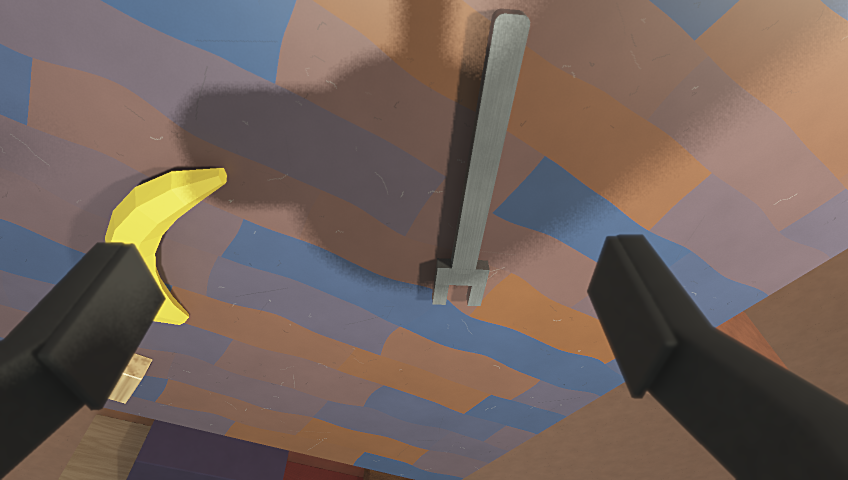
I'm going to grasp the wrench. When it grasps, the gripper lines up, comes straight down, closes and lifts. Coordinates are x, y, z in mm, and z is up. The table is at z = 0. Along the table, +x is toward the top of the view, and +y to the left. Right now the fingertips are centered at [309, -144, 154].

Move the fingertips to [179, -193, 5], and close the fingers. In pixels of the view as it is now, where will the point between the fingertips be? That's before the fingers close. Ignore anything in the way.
[471, 253]

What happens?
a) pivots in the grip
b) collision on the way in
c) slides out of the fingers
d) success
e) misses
d
